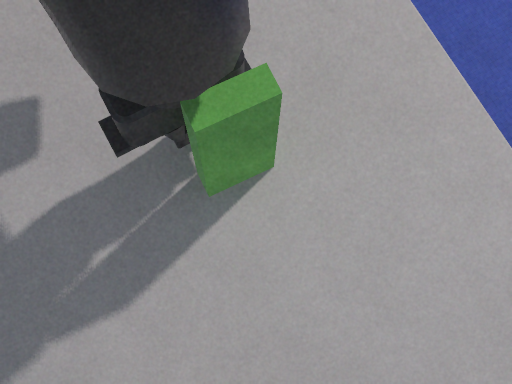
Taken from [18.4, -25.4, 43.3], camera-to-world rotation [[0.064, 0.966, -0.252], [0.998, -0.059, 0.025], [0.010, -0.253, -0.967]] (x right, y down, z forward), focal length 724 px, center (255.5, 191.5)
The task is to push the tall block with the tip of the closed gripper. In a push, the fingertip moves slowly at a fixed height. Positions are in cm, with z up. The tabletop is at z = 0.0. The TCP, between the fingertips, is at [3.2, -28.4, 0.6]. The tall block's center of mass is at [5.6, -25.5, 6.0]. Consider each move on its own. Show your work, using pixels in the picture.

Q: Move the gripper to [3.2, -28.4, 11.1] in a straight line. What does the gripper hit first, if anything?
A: Path of the gripper's tip: [187, 132] to [168, 59]
Height above the table: 0.6 cm to 11.1 cm
Nothing is in the way.
Answer: Nothing

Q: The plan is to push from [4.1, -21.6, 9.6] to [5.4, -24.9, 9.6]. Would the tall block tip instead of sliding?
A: Center of mass: [233, 139]
Path: [307, 81] to [243, 110]
The push is 9.6 cm up, and the edge of the base is 2.2 cm past the center of mass.
Tipping takes table friction over about 0.2, and most tables have more.
Answer: Yes
